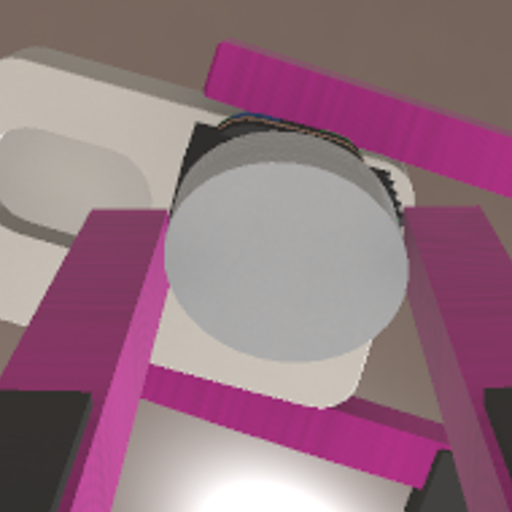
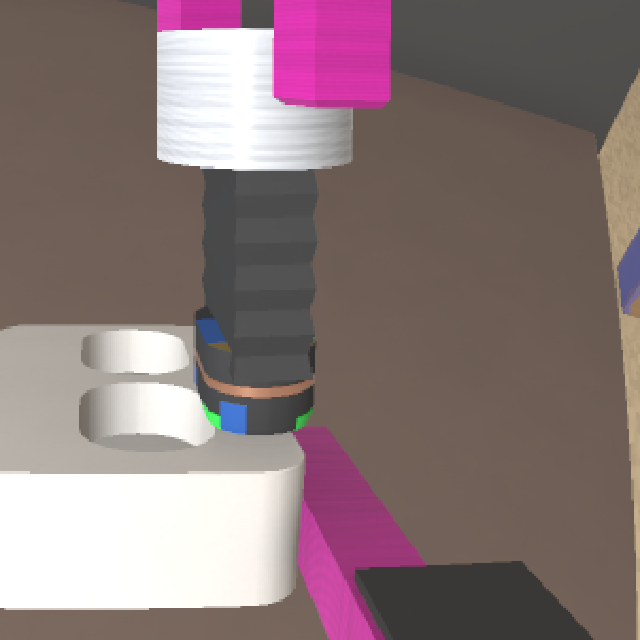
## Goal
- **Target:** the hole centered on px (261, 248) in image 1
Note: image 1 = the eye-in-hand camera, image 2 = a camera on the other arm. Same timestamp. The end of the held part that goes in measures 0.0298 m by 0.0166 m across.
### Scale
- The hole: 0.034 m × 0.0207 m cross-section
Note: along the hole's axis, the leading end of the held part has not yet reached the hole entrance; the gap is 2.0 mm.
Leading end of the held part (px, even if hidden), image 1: (285, 164)
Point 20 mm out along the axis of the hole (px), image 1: (256, 278)
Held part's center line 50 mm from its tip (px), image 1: (286, 248)
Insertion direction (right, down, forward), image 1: [-0.01, -0.14, 0.99]
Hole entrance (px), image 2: (144, 413)
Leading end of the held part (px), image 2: (251, 401)
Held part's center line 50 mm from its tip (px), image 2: (254, 82)
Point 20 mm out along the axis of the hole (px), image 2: (147, 289)
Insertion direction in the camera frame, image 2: [-0.03, 0.97, 0.25]
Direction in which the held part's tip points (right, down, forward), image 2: [0.00, 0.96, 0.29]
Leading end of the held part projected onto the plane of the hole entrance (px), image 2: (250, 413)
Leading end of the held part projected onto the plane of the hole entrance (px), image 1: (285, 162)

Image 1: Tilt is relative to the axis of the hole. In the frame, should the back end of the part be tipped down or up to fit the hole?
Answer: up

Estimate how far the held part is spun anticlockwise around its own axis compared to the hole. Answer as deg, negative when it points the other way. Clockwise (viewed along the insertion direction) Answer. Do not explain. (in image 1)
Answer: 1

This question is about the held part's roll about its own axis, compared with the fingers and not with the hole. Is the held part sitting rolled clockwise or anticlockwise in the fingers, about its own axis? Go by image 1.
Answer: Clockwise

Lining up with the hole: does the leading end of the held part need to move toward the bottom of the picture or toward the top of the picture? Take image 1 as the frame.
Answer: Down

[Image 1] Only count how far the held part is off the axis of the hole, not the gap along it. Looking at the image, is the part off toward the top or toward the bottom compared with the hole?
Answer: It's off toward the top of the image.

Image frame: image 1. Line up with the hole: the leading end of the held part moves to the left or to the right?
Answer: Left
